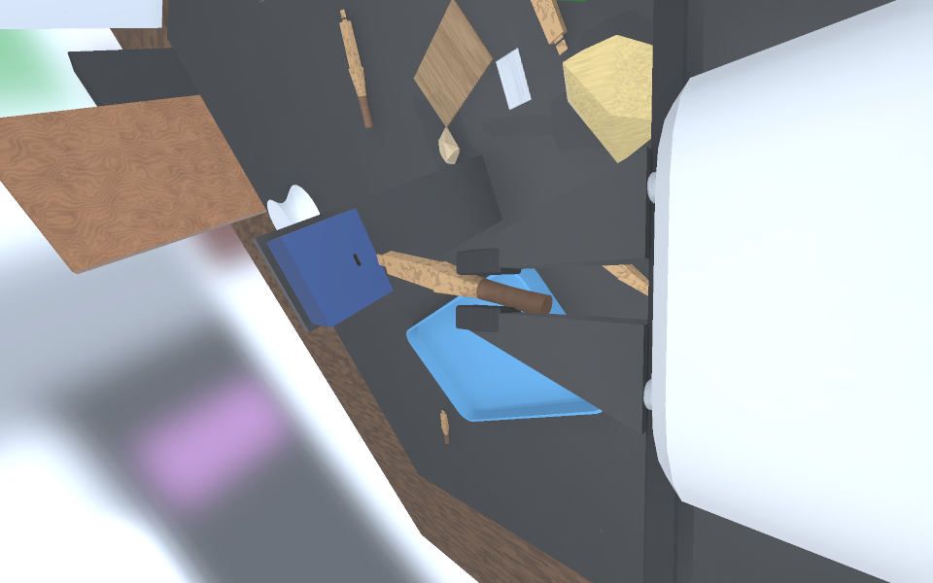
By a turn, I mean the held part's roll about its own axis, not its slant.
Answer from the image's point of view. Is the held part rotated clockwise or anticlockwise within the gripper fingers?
Anticlockwise
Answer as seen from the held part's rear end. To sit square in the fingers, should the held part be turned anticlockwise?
No
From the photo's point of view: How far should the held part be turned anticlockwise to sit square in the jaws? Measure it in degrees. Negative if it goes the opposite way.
-27
